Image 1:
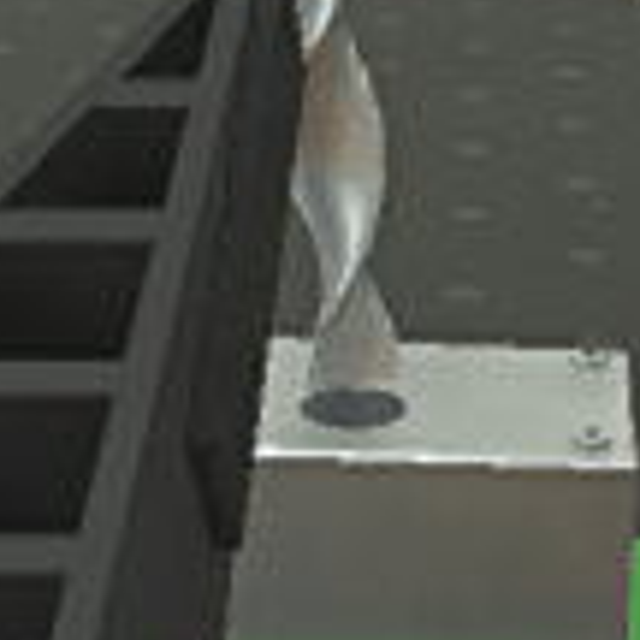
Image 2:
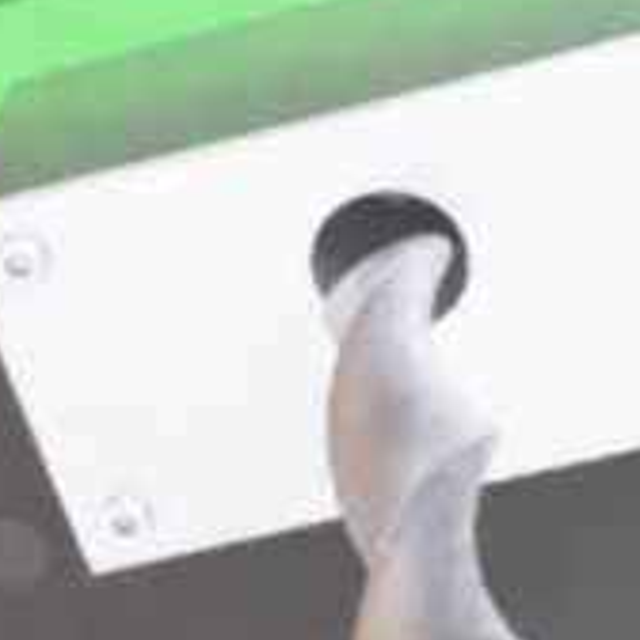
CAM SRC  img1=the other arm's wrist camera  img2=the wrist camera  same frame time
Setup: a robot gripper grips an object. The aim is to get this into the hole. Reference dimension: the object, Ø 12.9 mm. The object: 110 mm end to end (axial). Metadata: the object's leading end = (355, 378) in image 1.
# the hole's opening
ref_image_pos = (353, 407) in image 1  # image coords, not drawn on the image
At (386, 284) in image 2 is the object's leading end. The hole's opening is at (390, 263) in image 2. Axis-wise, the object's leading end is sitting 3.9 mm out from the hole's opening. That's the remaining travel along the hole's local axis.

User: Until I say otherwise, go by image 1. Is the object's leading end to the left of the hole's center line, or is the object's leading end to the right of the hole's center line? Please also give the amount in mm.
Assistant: 0 mm
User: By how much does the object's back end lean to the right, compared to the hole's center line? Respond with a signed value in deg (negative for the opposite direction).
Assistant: -8
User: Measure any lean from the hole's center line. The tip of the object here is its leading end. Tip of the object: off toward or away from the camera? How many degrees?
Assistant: Toward, 2°
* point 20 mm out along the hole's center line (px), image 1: (360, 256)
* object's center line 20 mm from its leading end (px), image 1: (341, 225)
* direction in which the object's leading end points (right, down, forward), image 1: [0.07, 0.99, 0.14]
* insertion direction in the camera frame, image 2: [0.02, -0.42, 0.91]
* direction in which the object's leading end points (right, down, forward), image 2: [-0.11, -0.41, 0.90]
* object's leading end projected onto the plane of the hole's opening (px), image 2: (389, 263)
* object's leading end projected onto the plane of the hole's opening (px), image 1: (354, 407)
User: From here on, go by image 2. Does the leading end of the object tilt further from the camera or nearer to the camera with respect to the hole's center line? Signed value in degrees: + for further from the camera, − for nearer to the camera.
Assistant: 1
